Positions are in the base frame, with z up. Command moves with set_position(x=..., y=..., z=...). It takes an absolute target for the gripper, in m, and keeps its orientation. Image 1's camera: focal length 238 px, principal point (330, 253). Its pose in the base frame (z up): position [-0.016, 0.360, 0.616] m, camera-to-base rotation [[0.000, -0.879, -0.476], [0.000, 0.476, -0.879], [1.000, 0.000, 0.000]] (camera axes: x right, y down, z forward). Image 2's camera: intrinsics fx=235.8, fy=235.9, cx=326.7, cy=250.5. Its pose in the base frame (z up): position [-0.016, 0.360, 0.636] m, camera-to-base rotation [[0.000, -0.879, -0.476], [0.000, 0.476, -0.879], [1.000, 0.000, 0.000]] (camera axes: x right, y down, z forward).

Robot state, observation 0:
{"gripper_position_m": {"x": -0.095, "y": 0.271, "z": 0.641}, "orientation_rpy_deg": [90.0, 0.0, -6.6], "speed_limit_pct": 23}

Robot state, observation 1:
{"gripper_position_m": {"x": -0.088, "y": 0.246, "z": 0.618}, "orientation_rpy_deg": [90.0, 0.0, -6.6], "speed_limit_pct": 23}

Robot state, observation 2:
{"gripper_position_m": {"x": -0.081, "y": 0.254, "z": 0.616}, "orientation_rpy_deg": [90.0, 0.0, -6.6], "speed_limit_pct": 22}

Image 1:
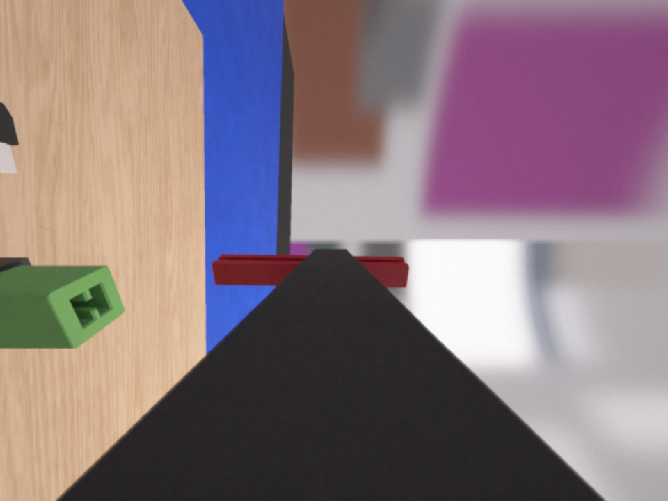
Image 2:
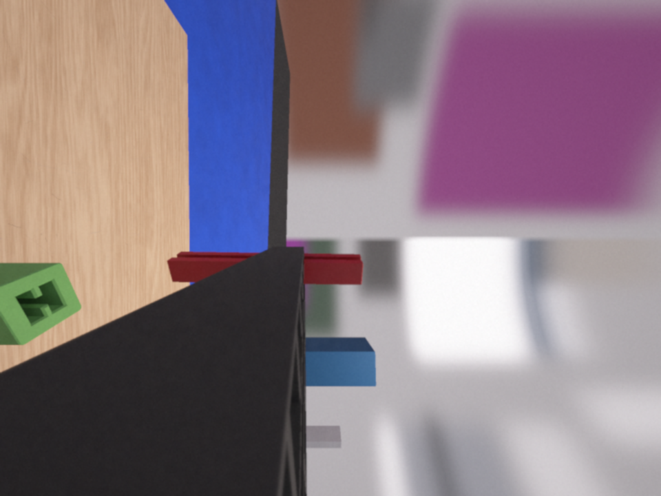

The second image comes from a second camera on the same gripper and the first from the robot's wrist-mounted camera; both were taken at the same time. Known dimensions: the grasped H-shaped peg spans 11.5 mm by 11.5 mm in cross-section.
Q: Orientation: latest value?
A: [90.0, 0.0, -6.6]
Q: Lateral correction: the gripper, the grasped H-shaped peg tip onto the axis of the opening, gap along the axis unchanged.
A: set_position(x=-0.082, y=0.280, z=0.616)
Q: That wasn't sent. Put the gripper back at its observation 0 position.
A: set_position(x=-0.095, y=0.271, z=0.641)
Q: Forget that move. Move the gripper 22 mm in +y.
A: set_position(x=-0.081, y=0.276, z=0.616)
